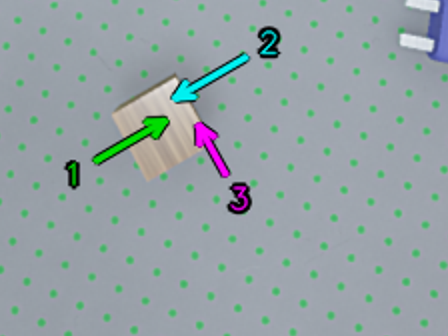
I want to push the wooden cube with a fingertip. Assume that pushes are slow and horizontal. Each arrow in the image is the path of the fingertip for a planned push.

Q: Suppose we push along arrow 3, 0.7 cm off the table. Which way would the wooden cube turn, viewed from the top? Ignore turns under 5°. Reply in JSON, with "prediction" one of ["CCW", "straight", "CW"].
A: {"prediction": "CCW"}
